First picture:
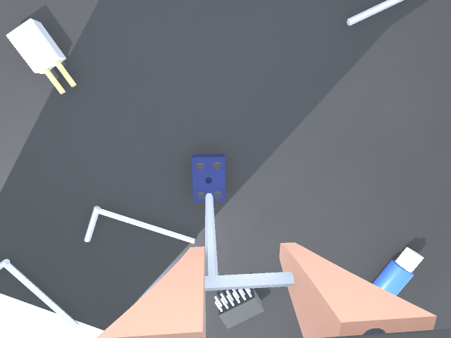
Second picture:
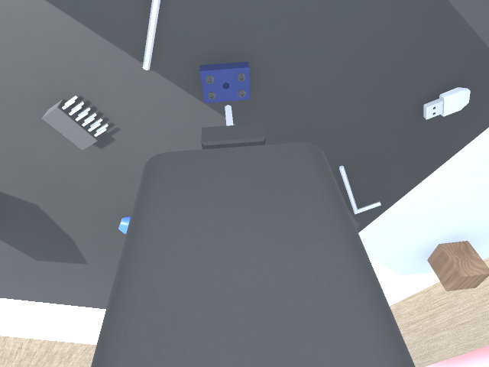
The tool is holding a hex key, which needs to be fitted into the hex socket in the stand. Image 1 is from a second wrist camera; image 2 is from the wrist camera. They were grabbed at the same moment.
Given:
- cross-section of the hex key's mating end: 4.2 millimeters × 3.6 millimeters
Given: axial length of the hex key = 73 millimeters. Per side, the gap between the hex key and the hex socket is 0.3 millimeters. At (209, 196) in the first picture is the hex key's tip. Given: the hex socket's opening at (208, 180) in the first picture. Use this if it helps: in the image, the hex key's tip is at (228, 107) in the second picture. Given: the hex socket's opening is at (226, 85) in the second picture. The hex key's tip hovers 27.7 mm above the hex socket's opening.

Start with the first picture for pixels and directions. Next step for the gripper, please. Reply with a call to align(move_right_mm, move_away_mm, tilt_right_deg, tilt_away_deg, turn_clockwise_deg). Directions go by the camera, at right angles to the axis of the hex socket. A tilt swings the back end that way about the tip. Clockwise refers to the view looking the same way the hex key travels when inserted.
align(0.0, -0.1, 0, 0, 0)
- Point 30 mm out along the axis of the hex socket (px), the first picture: (209, 197)
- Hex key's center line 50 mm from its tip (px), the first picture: (210, 244)
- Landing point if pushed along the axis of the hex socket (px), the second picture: (225, 85)
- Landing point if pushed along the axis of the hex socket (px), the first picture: (208, 180)
